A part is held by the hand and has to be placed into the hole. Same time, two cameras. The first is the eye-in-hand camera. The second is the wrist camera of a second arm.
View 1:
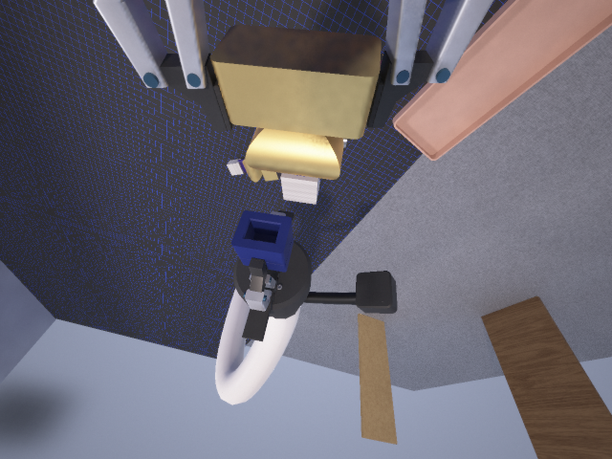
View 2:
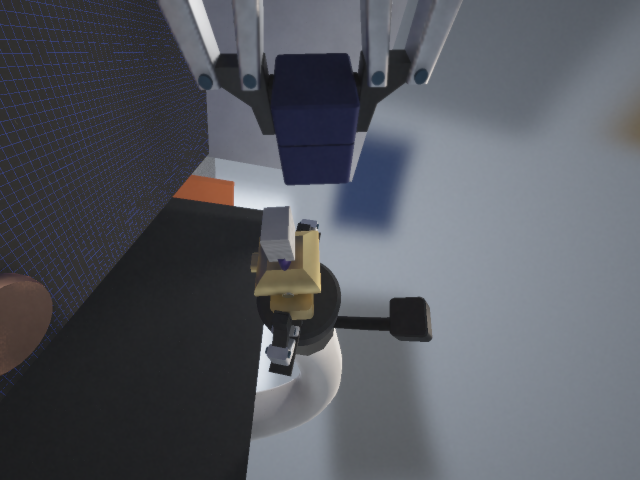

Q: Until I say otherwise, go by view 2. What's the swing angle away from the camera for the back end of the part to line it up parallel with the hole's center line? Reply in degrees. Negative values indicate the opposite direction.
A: 0

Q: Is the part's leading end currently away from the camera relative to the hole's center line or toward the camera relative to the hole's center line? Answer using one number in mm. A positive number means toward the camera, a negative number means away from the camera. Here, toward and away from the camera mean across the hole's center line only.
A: 22.1

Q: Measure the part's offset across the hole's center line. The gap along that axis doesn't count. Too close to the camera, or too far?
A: Too close.

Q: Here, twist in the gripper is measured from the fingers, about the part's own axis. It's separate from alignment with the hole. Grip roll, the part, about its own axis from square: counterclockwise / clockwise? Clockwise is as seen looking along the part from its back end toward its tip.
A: Clockwise
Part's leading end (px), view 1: [301, 193]
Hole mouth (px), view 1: [262, 230]
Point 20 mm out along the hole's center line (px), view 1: [257, 214]
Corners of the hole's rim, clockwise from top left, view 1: [250, 219], [280, 224], [275, 242], [244, 237]
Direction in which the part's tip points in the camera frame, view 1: [0.00, 0.48, 0.88]
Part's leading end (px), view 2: [275, 222]
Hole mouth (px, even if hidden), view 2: [315, 156]
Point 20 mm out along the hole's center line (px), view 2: [316, 184]
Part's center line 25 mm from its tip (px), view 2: [283, 246]
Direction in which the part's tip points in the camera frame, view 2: [-0.04, -0.51, -0.86]
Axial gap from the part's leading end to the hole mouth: 20.2 mm
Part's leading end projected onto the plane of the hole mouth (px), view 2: [268, 196]
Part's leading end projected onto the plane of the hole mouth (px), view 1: [302, 211]
